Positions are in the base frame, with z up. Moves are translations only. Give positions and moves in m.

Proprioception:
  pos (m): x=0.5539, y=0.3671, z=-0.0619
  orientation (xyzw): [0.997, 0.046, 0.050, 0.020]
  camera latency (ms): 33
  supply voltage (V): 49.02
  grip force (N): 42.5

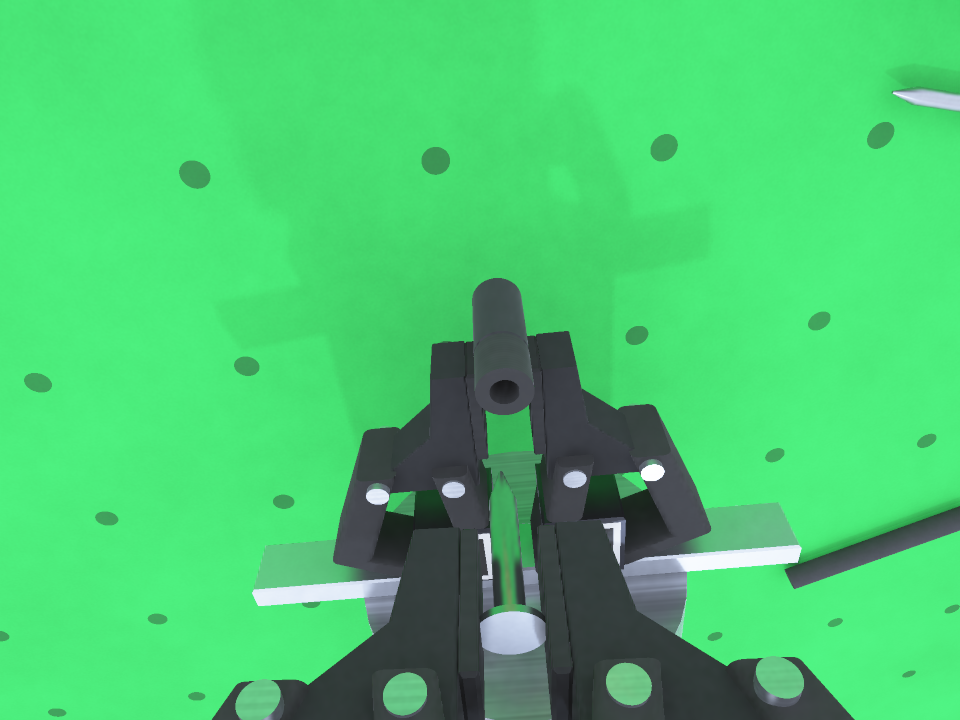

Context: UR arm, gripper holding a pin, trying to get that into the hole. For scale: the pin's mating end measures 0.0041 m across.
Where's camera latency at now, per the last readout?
33 ms
